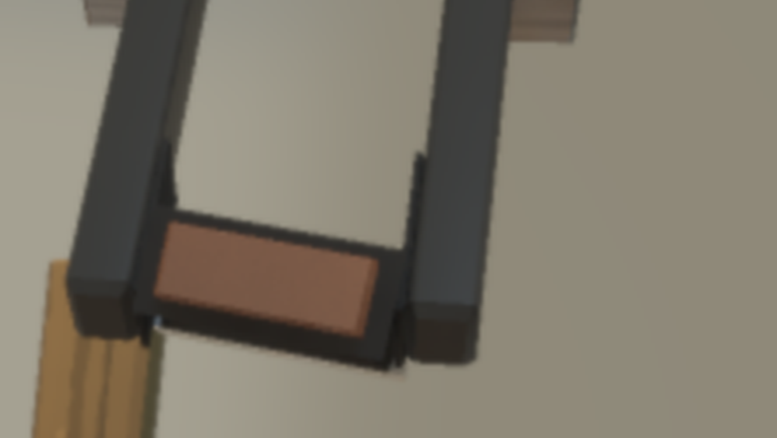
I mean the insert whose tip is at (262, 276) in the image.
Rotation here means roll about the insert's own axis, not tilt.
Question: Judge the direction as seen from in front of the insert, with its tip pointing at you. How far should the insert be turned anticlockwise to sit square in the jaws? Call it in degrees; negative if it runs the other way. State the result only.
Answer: 7

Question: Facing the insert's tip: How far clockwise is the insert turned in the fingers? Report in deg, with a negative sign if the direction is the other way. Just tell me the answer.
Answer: 7

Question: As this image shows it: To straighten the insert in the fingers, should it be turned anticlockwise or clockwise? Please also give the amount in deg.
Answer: 7 deg anticlockwise

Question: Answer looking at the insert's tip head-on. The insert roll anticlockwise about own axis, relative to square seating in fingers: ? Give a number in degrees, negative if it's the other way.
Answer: -7

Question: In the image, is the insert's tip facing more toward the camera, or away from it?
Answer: Toward
